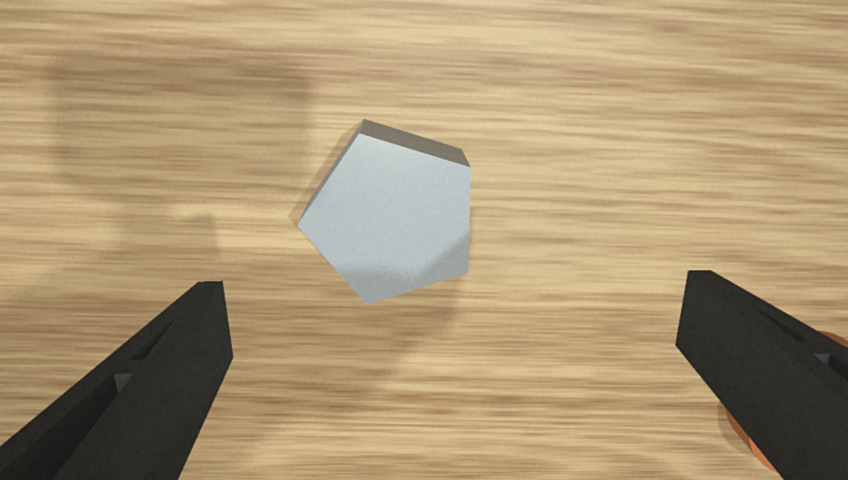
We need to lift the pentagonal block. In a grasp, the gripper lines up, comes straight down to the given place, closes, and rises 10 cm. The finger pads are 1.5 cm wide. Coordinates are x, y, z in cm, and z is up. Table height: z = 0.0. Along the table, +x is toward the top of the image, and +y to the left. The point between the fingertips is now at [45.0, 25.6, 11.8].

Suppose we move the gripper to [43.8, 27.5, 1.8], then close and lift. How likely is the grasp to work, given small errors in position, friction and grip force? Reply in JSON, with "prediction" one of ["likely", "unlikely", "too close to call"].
{"prediction": "likely"}
